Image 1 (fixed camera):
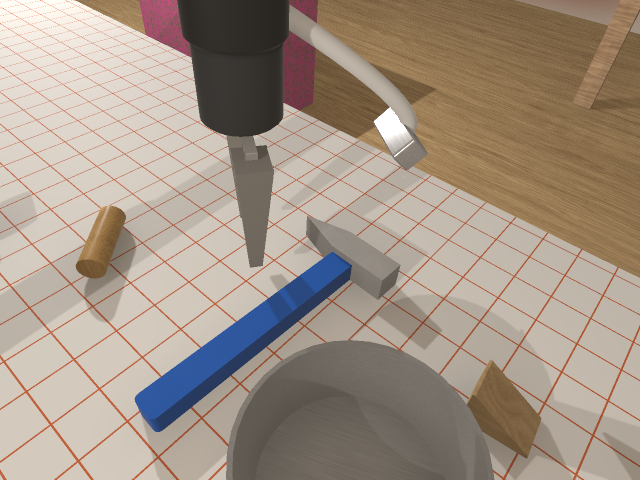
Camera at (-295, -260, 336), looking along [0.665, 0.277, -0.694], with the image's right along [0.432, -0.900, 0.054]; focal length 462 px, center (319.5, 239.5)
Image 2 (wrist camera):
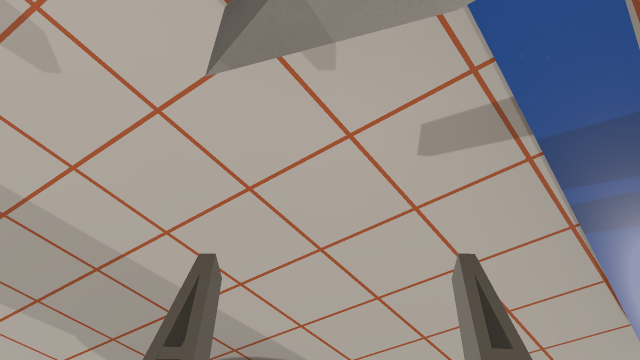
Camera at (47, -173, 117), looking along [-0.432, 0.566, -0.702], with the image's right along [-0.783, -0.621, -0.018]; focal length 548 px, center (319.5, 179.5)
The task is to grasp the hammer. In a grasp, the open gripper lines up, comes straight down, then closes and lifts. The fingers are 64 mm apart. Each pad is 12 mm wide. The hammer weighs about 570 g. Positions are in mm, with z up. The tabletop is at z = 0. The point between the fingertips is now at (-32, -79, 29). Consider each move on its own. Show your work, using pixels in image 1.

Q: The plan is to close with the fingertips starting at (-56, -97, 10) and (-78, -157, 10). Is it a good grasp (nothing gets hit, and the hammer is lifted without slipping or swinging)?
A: Open fingertips: (254, 276) and (301, 318)
Their height above the table: 10 mm
Way in: clear.
The fingers overlap it by 11 mm from their tips.
Width at the pads: 26 mm
Once gripped, the pads press on it about 5° from head-on.
Weight: about 570 g
Center of mass: (344, 265), 71 mm horizontally from the middle of where it's gripped
That's more twist than the pads can resist.
Answer: No.

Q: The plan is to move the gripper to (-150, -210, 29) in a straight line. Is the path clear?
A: Path of the gripper's tip: (250, 239) to (321, 404)
Height above the table: 29 mm to 29 mm
After 106 mm, a finger hits the pan at (311, 348).
Answer: No

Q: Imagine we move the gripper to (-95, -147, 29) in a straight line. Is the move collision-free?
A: Path of the gripper's tip: (250, 239) to (281, 313)
Height above the table: 29 mm to 29 mm
Nothing is in the way.
Answer: Yes
